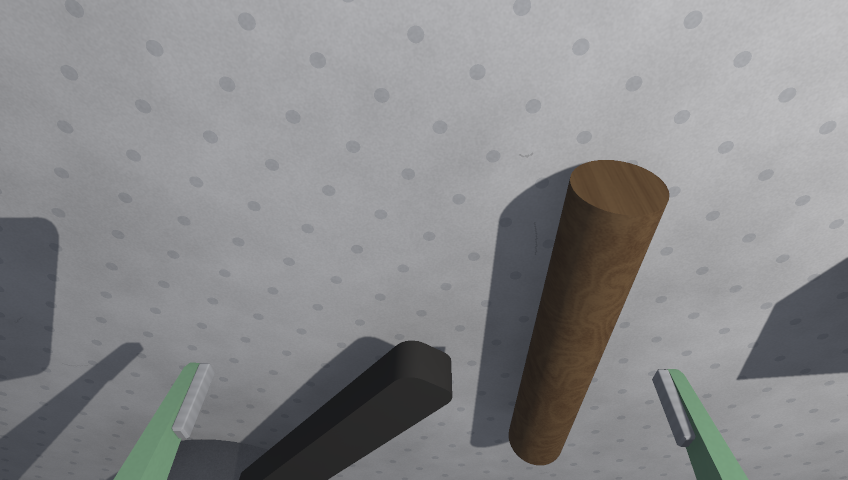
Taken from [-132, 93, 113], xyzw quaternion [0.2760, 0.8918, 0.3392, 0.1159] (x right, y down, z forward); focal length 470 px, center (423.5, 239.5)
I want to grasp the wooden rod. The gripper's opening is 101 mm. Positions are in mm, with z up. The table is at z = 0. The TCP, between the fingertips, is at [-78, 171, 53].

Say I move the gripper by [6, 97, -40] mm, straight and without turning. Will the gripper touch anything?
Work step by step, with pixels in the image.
Path of the gripper's tip: [431, 370] to [553, 400]
Height above the table: 53 mm to 13 mm
After 64 mm, a finger hits the pan at [369, 401].
Answer: Yes

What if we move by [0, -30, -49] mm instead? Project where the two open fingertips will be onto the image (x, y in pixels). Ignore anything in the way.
[188, 161] and [558, 163]

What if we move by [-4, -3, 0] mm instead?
[214, 356] and [667, 362]
